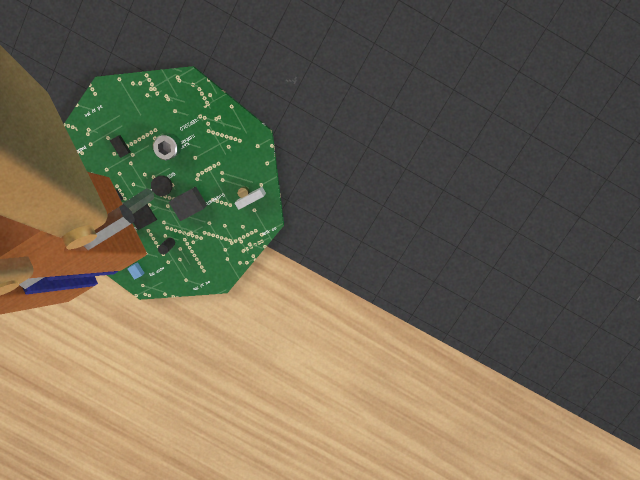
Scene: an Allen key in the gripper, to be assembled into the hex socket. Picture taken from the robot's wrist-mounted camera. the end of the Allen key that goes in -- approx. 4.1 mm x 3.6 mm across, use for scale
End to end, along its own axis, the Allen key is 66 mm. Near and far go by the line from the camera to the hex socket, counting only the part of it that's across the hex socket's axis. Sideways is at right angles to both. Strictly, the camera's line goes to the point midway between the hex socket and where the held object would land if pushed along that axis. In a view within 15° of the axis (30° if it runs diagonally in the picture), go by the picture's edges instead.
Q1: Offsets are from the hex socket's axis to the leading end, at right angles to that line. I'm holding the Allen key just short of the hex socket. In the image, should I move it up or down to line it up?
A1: up
